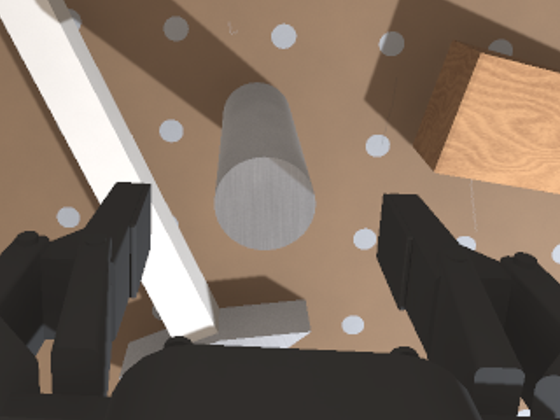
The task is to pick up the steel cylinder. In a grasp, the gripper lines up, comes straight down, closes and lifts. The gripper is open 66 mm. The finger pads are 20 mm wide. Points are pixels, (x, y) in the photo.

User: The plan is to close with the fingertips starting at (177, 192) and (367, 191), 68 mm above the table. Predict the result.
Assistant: It's held firmly, and lifts cleanly.
